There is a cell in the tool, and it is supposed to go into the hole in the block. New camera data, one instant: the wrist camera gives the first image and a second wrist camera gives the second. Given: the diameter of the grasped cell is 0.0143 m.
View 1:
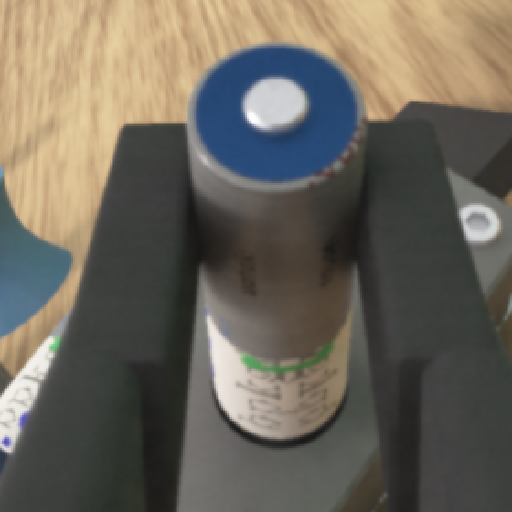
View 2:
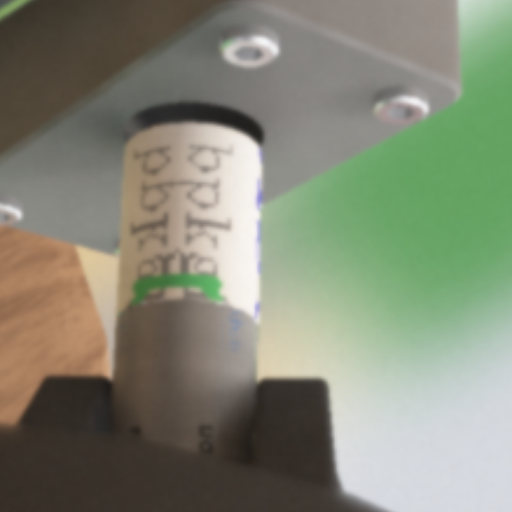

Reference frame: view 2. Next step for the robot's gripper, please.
It's lined up and straight, so guide it straight in.
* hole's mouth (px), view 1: (280, 380)
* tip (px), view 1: (280, 374)
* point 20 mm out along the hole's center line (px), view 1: (279, 295)
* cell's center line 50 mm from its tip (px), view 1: (276, 110)
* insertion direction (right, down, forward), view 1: [0.02, 0.66, 0.75]
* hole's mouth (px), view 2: (193, 135)
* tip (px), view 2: (193, 150)
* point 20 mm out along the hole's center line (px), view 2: (187, 312)
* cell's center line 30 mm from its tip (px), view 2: (183, 425)
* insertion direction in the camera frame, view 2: [0.01, -0.91, 0.41]
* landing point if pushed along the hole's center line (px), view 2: (193, 134)
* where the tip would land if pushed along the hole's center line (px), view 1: (280, 381)
